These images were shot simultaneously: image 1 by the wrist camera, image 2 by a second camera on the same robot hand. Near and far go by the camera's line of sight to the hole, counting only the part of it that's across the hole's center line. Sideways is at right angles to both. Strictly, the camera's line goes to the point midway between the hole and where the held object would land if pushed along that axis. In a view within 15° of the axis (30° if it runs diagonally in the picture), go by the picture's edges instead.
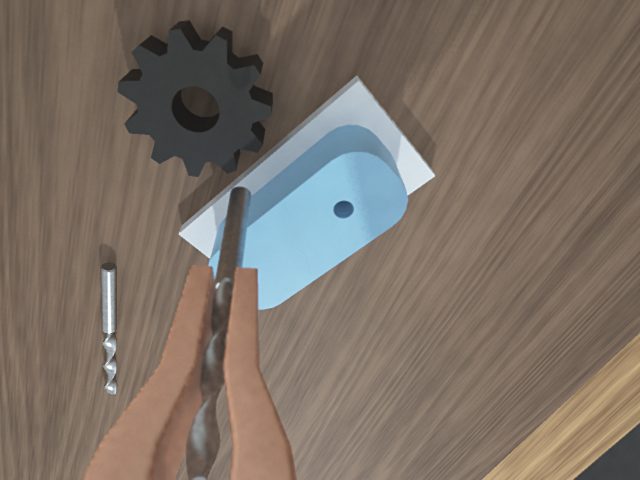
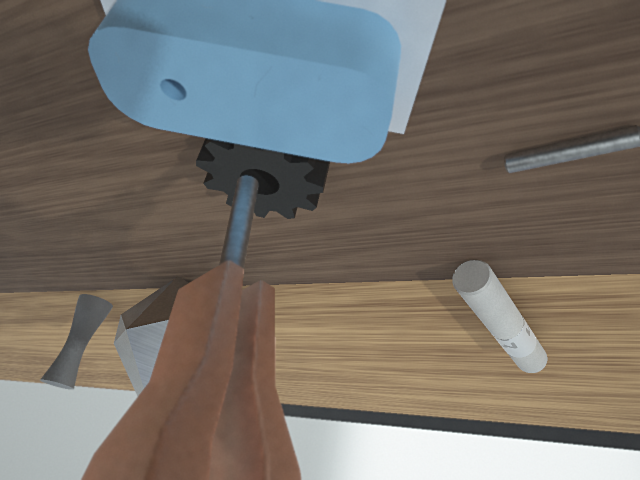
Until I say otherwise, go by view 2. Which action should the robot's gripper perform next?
Swing the held bit's rear end 4 degrees left and 10 degrees to the far side, pivoting on its leading end. Move the held bit 25.8 mm left and 17.8 mm to the near side. Then push it straight in.
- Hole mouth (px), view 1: (343, 209)
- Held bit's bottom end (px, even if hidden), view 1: (240, 193)
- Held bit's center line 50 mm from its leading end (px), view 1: (218, 343)
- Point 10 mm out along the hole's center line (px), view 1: (346, 227)
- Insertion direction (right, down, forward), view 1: [-0.04, -0.57, 0.82]
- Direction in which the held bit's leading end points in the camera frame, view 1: [-0.02, -0.71, 0.70]
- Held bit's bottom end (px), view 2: (248, 181)
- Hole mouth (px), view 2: (173, 89)
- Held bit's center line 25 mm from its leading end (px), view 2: (234, 253)
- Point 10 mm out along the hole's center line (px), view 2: (158, 119)
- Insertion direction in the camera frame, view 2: [0.18, -0.84, 0.51]
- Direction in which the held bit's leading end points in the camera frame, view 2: [0.04, -0.79, 0.62]
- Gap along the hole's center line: 3.6 mm
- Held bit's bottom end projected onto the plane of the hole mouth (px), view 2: (251, 172)
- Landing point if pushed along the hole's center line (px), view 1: (242, 187)
